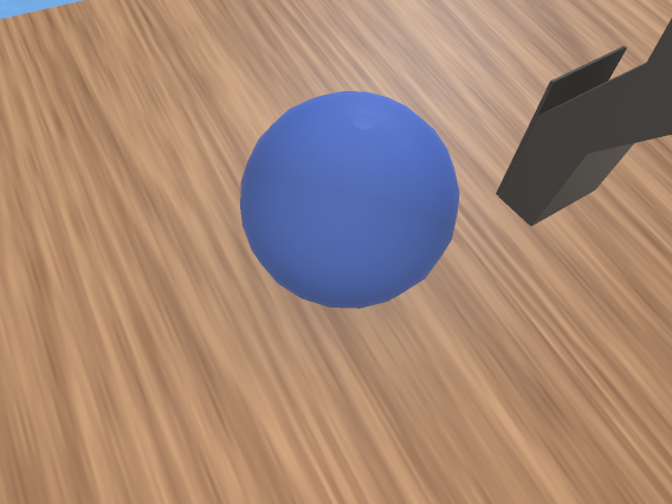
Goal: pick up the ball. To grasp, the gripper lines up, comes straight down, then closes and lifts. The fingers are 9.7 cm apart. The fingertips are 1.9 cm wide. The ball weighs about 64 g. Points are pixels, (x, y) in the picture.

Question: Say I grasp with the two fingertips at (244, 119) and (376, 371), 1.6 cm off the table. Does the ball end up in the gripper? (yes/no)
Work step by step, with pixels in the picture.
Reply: Way in: clear.
The fingers overlap it by 4.3 cm from their tips.
Width at the pads: 5.8 cm
Once gripped, the pads press on it head-on.
Weight: about 64 g
Center of mass: (346, 200), 1.1 cm horizontally from the middle of where it's gripped
The pads can hold that.
Answer: yes
